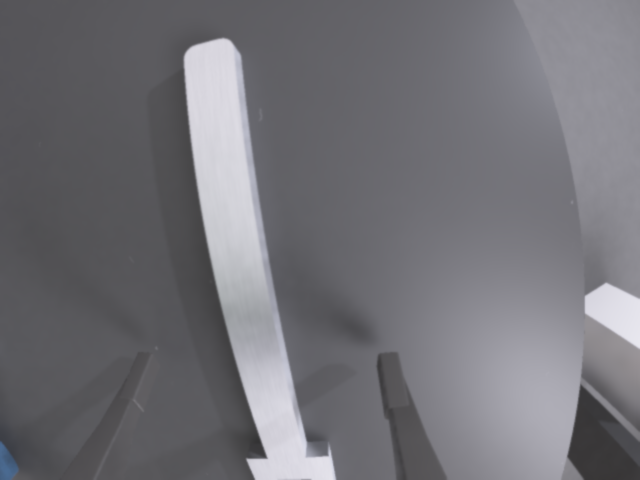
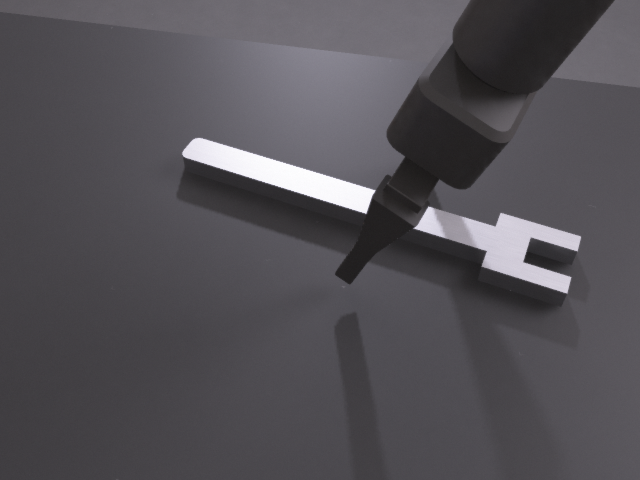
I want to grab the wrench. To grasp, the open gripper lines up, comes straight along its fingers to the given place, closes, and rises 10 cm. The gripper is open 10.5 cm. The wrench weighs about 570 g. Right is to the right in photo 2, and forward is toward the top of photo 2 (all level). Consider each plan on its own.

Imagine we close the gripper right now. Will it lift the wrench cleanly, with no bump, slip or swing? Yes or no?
Yes

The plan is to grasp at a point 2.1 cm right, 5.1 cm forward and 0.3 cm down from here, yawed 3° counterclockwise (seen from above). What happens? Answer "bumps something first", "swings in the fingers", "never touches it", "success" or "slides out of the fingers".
bumps something first

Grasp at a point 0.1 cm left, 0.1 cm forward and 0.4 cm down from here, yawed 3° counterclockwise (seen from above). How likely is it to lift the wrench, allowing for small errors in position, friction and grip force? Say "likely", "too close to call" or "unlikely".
likely

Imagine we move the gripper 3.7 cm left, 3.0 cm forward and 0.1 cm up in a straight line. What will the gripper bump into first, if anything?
Nothing

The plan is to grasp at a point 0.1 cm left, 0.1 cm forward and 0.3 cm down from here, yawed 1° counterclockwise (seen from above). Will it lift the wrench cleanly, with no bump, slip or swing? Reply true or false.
true

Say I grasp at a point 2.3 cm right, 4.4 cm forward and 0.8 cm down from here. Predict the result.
A finger hits the wrench on the way in.
